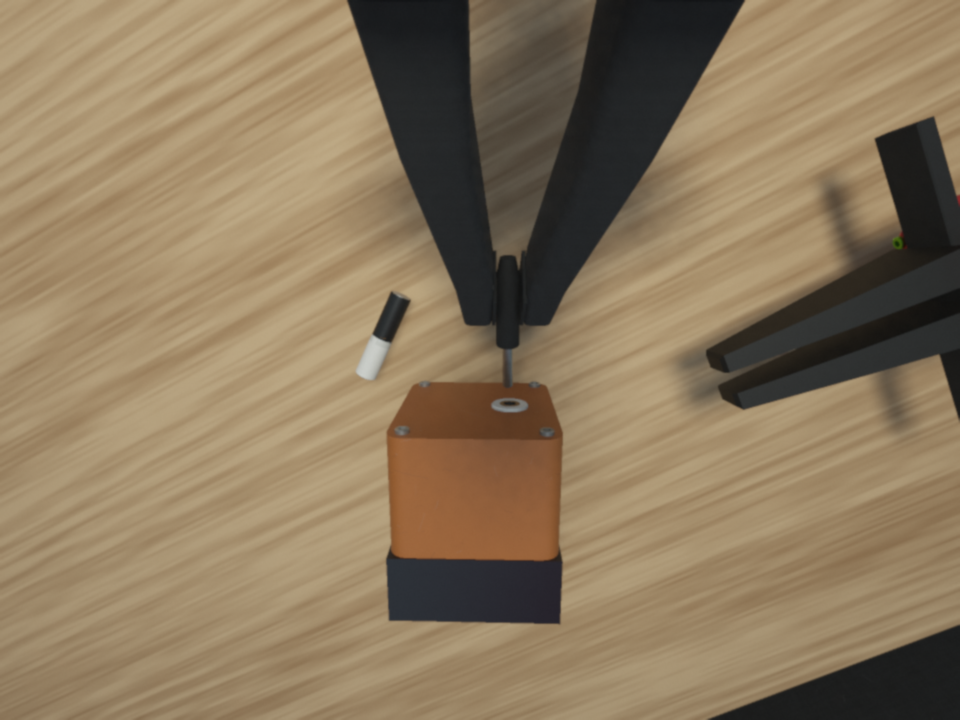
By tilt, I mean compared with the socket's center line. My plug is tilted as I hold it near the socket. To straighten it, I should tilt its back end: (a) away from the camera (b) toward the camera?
a
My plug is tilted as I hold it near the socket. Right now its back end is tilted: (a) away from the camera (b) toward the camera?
b
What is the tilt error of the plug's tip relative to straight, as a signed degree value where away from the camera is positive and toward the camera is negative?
+16°
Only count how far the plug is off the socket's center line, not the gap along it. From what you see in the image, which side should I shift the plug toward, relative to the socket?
The right
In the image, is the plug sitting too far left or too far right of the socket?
Left
